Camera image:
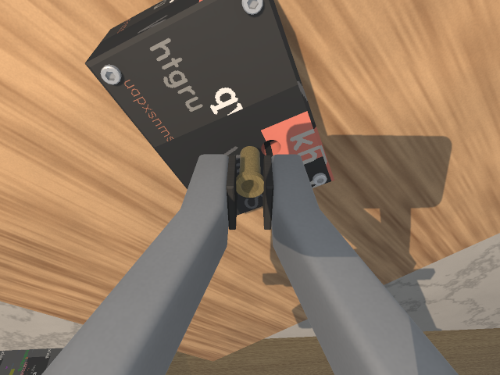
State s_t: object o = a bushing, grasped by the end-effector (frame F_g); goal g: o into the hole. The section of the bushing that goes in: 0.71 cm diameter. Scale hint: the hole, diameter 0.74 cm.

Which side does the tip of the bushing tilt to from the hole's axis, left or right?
Right
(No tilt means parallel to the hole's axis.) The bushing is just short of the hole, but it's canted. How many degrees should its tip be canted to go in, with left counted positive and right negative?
+4.4°
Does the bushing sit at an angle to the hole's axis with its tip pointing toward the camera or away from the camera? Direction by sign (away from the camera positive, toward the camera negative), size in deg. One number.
3.5
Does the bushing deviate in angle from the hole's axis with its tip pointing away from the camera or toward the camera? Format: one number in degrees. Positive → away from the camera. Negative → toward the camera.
3.5
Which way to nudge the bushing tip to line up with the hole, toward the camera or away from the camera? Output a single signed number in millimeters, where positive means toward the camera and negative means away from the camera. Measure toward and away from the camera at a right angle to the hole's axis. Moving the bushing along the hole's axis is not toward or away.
-1.8
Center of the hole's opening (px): x=271, y=148
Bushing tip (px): x=250, y=154
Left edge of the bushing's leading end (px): x=240, y=155
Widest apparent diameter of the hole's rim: 20 px
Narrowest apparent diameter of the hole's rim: 16 px
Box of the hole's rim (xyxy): [261, 139, 280, 156]
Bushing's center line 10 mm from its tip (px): x=250, y=171
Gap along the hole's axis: 3.7 mm
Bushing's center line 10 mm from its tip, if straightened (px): x=252, y=172
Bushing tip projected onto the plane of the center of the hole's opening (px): x=249, y=148
